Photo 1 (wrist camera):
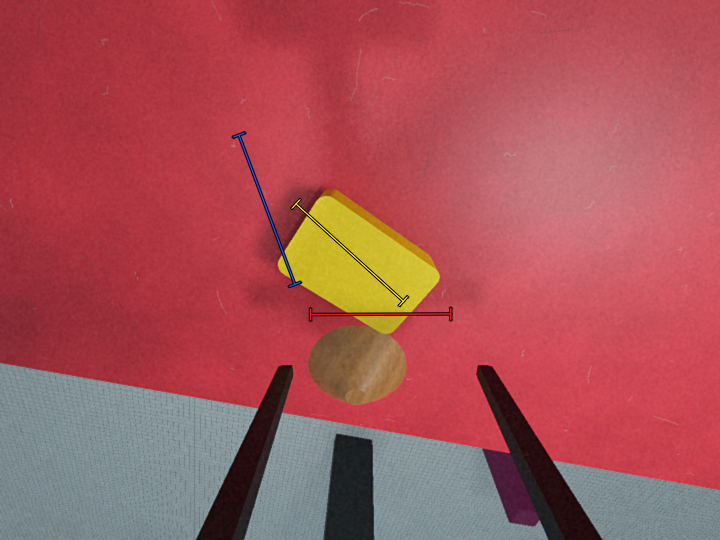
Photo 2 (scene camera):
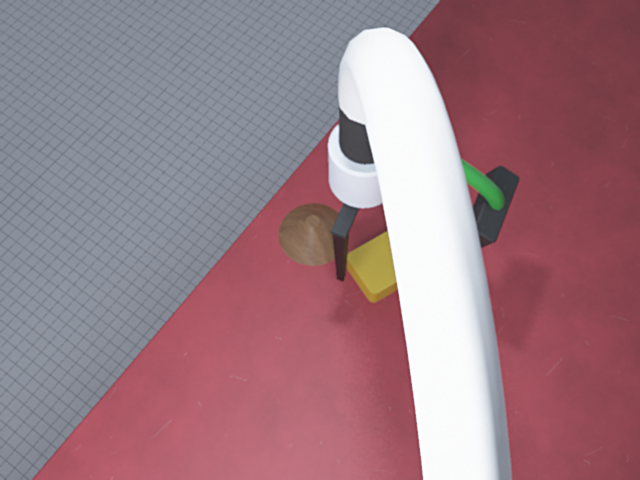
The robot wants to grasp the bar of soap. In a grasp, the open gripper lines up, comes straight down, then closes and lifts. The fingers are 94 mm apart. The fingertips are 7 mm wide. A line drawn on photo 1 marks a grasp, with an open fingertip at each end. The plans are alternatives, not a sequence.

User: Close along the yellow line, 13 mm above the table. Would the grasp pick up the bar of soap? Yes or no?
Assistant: No

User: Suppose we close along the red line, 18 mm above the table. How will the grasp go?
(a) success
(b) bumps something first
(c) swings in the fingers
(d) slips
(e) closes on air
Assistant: d

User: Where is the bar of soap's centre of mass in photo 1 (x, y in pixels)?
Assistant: (359, 263)
